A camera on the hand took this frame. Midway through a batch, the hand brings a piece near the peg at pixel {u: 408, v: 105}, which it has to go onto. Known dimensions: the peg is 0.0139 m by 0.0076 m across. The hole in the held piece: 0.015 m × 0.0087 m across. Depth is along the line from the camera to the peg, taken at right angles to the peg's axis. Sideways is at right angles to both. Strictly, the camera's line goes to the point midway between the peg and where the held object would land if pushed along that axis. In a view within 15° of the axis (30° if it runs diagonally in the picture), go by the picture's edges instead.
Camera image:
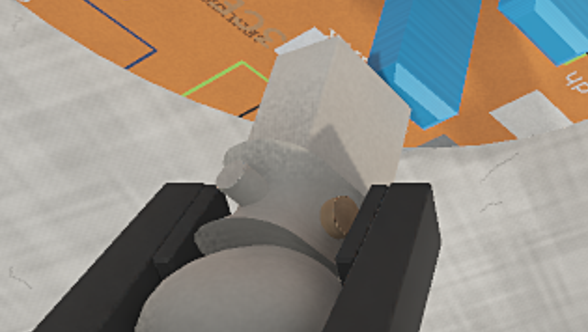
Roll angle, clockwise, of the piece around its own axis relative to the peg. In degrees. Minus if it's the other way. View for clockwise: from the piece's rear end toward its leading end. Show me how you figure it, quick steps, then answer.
Across its leading end, its midline runs from [306, 44] to [383, 119]
Matched to the peg, that would run from [299, 47] to [389, 116]
So it's rolled about 9° clockwise
Answer: 9
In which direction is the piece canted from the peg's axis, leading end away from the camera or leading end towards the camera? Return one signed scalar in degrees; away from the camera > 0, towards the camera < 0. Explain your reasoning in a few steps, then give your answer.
Leading end at [346, 83]
30 mm back along its center line: [299, 243]
If it were straight, that would be at [298, 239]
The difference has a component of 4.6 px away from the camera
At about 4.04 px/mm, that's 4.6 / 4.04 = 1.1 mm
Its rear end leans asin(1.1 / 30) = 2° that way, so its leading end points towards the camera
Answer: -2
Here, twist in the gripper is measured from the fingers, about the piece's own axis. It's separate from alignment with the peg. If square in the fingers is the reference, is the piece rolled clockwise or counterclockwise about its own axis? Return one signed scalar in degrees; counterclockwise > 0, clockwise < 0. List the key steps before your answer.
Across its leading end, its midline runs from [306, 44] to [383, 119]
Square in the fingers, that would run from [328, 41] to [362, 122]
So it's rolled about 23° counterclockwise
Answer: 23
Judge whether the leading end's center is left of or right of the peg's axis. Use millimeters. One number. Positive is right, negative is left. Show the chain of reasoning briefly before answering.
Leading end at [346, 83], peg at [408, 105]
Gap along the axis ≈ 0.6 mm
Pushed straight on, it lands at [347, 80]
Its miss has a component of 66.0 px left
Scale that way ≈ 6.7 px/mm
Offset = 66.0 / 6.7 = 9.9 mm
Answer: -9.9
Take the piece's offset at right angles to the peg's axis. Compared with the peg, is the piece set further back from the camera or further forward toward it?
Further forward
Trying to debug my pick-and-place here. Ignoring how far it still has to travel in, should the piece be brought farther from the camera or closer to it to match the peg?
Farther
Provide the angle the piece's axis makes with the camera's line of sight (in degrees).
50
